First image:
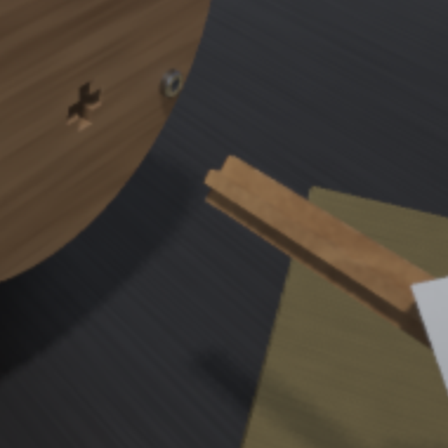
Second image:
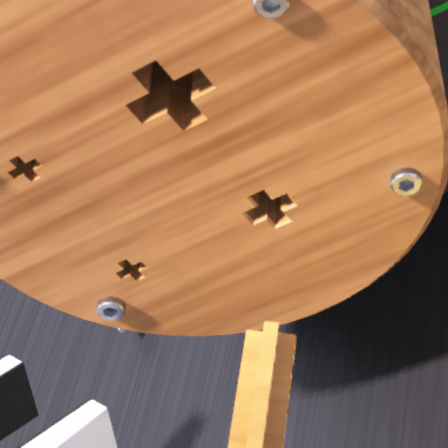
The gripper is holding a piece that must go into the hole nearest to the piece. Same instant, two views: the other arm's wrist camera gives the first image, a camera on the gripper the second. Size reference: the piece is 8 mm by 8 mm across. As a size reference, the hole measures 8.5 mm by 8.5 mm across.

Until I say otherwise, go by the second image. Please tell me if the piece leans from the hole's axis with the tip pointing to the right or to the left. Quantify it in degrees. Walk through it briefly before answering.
Tip at (271, 334)
10 mm back along its center line: (264, 389)
If it were straight, that would be at (271, 386)
The difference has a component of 7.5 px to the left
At about 6.56 px/mm, that's 7.5 / 6.56 = 1.1 mm
Its back end leans asin(1.1 / 10) = 6° that way, so its tip points to the right
Answer: 6° right

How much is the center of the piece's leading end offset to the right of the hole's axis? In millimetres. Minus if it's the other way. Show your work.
Tip at (271, 334), hole at (269, 209)
Gap along the axis ≈ 27.1 mm
Pushed straight in, it lands at (271, 212)
Its miss has a component of 2.2 px to the right
Scale that way ≈ 5.66 px/mm
Offset = 2.2 / 5.66 = 0.4 mm
Answer: 0.4

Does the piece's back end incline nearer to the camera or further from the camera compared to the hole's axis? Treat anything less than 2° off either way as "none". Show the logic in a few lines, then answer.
If it were straight, the piece would be seen about 52° from end-on
It's seen about 56° from end-on
Its back end leans 56 - 52 = 4° further from the camera, so its tip points nearer to the camera
Answer: Further

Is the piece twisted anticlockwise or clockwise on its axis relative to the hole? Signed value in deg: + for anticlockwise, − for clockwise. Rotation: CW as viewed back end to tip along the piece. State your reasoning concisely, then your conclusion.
Across its tip, its midline runs from (249, 332) to (293, 336)
Matched to the hole, that would run from (253, 339) to (290, 329)
So it's rolled about 33° clockwise
Answer: -33
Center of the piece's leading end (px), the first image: (219, 177)
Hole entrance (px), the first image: (85, 105)
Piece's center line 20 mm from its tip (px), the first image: (329, 247)
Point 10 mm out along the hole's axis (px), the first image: (131, 128)
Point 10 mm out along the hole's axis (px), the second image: (269, 251)
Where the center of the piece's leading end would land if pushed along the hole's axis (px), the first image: (85, 109)
